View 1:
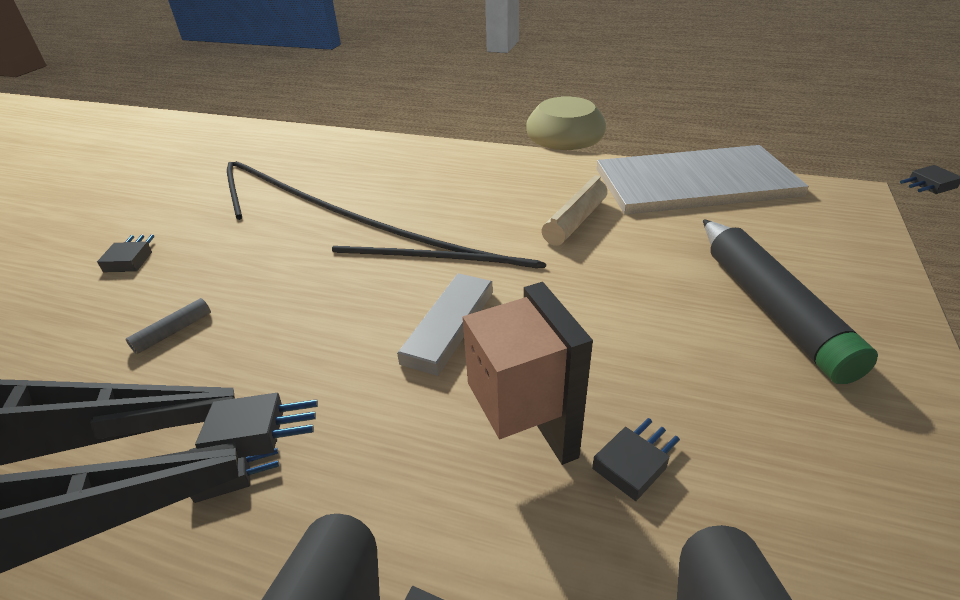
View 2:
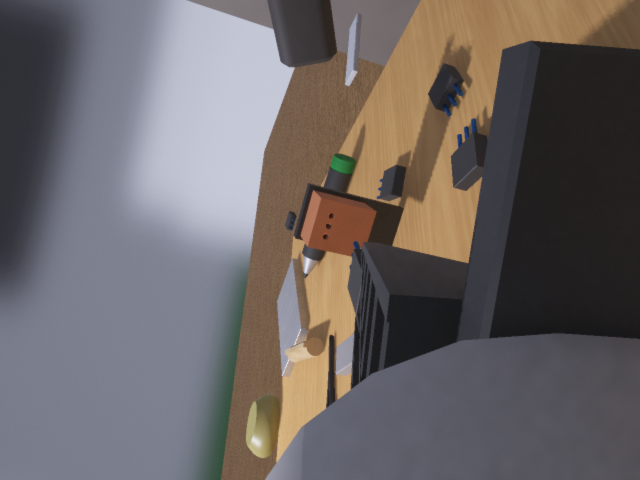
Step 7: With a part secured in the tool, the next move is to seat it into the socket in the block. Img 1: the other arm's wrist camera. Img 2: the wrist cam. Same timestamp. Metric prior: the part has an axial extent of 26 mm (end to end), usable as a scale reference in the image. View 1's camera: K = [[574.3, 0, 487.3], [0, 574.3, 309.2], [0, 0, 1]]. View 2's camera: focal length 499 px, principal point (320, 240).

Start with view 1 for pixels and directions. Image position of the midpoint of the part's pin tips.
(315, 415)
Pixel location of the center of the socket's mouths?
(479, 360)
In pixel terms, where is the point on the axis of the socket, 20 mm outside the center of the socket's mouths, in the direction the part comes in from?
(409, 383)
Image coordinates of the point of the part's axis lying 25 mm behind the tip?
(211, 430)
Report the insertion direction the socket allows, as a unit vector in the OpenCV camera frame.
[0.92, -0.28, 0.29]
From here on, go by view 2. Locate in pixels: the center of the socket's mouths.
(328, 226)
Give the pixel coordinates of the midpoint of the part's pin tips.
(353, 255)
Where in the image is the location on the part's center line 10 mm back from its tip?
(358, 269)
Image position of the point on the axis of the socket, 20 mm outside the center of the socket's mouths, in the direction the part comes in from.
(338, 237)
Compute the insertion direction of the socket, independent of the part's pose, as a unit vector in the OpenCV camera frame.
[-0.20, -0.27, 0.94]
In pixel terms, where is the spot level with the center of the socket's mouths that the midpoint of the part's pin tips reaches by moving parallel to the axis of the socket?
(328, 226)
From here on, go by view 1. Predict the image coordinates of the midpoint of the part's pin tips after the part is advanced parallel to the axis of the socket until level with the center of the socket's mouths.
(479, 360)
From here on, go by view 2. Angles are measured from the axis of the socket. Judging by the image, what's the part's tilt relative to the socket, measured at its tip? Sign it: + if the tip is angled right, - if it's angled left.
4°
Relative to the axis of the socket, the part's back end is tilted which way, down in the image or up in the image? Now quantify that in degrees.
Down, 13°
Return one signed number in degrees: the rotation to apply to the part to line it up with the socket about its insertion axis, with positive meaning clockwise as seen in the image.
12
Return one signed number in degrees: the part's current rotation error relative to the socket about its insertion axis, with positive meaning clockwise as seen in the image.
-12
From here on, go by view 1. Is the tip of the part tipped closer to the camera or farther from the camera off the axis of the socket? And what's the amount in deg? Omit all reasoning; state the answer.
Closer, 9°
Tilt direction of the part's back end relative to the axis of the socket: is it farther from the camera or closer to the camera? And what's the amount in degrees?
Farther, 9°
